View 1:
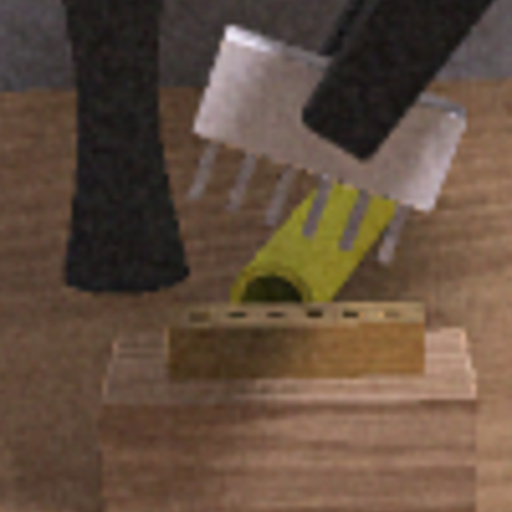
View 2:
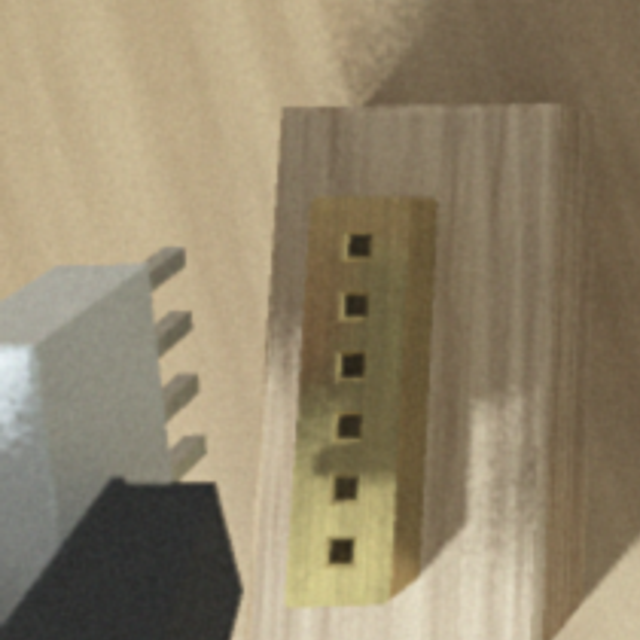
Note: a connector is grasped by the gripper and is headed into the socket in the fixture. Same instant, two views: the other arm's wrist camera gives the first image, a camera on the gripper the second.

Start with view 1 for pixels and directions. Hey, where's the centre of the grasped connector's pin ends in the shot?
[288, 229]

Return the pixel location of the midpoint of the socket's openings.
[294, 314]

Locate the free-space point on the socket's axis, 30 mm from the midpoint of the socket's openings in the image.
[291, 90]

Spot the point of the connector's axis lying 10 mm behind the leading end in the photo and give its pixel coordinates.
[315, 157]

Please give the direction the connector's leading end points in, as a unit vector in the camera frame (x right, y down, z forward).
[-0.31, 0.85, 0.43]

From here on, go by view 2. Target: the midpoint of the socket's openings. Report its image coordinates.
[349, 396]

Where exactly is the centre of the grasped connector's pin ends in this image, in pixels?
[192, 413]

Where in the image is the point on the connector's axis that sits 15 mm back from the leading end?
[77, 525]

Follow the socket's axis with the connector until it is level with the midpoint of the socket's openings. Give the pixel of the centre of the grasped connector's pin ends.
[270, 391]

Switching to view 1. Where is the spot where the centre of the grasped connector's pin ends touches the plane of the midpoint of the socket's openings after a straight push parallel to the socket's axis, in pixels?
[290, 330]

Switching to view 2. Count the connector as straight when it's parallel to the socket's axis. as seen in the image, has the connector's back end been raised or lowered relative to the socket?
it's been lowered.

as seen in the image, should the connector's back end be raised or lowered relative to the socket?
it should be raised.

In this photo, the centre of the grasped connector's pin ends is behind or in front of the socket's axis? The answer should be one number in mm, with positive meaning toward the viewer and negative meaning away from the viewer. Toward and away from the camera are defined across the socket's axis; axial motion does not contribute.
-6

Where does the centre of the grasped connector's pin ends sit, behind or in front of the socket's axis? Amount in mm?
6 mm behind

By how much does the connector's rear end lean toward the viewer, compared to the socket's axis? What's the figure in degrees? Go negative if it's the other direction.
-7

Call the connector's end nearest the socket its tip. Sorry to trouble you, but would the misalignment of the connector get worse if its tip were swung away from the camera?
No

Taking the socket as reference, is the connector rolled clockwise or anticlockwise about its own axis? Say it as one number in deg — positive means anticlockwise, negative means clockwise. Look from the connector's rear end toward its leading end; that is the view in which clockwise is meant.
0
